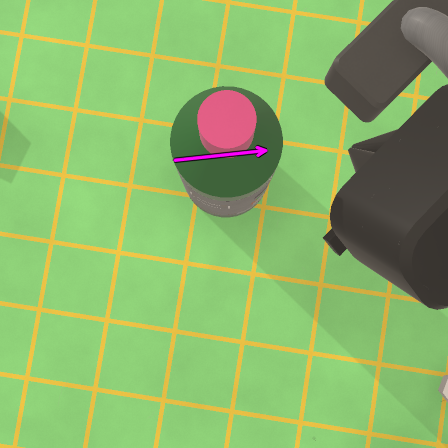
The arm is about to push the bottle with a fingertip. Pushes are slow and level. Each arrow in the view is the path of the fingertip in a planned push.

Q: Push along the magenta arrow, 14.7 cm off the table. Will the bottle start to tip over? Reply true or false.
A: true
